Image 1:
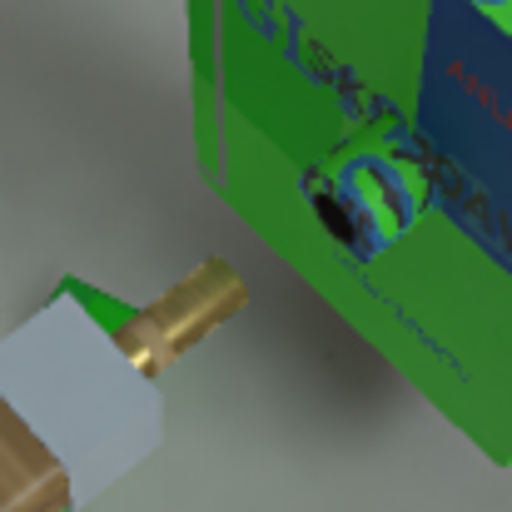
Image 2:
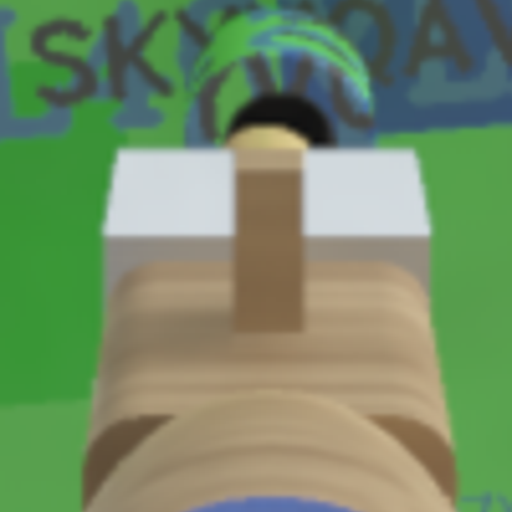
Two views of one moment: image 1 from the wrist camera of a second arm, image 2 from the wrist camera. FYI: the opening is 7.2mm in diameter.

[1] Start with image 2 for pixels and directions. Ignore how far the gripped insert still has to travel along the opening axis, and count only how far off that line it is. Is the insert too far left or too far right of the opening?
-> left

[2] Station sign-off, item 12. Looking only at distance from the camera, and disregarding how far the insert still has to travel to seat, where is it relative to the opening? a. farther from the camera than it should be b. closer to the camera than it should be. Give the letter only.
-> b

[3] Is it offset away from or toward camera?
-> Toward
